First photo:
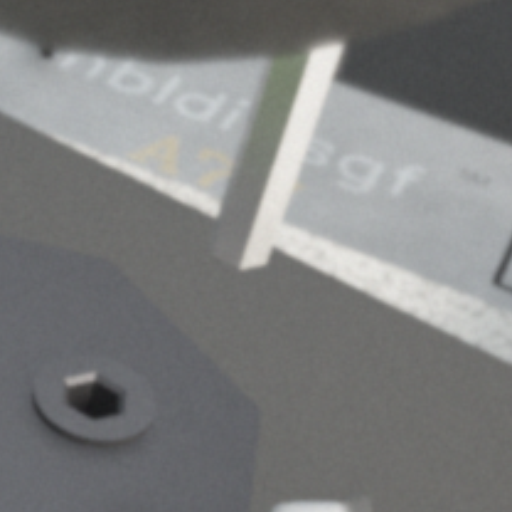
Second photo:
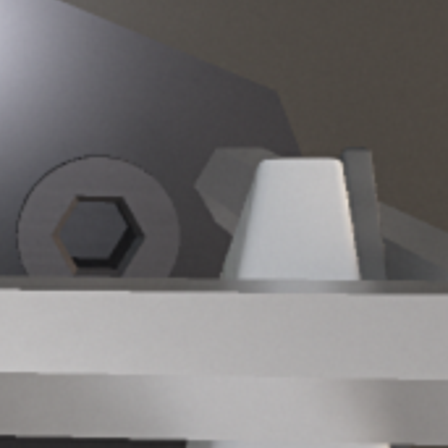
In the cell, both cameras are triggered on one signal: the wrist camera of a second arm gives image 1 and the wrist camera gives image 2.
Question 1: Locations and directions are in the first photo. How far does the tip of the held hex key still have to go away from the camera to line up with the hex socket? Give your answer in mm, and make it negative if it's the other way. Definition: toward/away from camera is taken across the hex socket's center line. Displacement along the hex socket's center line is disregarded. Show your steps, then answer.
Tip at (236, 253), hex socket at (94, 396)
Gap along the axis ≈ 20.5 mm
Pushed straight in, it lands at (185, 400)
Its miss has a component of 22.3 px further from the camera
Scale that way ≈ 5.87 px/mm
Offset = 22.3 / 5.87 = 3.8 mm
Answer: -3.8

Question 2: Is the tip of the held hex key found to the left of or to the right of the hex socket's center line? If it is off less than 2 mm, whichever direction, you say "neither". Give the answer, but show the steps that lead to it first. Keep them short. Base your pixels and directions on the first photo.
Tip at (236, 253), hex socket at (94, 396)
Gap along the axis ≈ 20.5 mm
Pushed straight in, it lands at (185, 400)
Its miss has a component of 87.4 px to the right
Scale that way ≈ 9.03 px/mm
Offset = 87.4 / 9.03 = 9.7 mm
Answer: right

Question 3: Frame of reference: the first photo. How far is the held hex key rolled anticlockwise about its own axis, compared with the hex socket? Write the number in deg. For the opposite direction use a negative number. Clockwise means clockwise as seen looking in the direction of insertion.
+1
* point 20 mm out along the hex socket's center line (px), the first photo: (136, 252)
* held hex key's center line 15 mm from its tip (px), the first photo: (279, 125)
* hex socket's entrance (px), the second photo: (98, 236)
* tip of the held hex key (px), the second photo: (237, 184)
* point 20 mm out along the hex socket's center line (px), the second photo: (125, 270)
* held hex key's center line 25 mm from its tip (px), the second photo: (308, 228)
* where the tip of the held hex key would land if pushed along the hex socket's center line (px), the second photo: (193, 161)

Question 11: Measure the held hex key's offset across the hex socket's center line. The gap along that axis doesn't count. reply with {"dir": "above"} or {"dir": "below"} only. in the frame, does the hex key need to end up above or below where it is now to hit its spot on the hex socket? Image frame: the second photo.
{"dir": "below"}

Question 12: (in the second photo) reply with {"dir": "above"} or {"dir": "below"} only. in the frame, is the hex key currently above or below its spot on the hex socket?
{"dir": "above"}

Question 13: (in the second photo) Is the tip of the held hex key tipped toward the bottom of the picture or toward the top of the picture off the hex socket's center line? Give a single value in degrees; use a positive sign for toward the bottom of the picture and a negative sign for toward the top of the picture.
-1

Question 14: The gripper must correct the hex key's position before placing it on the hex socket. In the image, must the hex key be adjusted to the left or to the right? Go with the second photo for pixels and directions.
To the left

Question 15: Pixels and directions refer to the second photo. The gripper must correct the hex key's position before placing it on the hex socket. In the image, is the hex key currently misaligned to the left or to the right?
To the right
